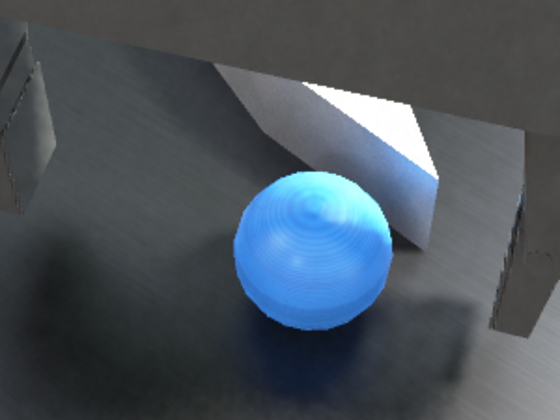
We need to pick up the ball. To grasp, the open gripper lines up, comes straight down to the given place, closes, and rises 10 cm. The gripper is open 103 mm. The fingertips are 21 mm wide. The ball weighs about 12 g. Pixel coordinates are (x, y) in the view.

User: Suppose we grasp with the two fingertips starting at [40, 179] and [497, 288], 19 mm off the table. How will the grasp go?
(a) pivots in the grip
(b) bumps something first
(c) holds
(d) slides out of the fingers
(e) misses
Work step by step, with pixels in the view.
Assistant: Way in: clear.
The fingers overlap it by 15 mm from their tips.
Width at the pads: 33 mm
Once gripped, the pads press on it about 10° from head-on.
Weight: about 12 g
Center of mass: [312, 250], 0 mm horizontally from the middle of where it's gripped
The pads can hold that.
Answer: c
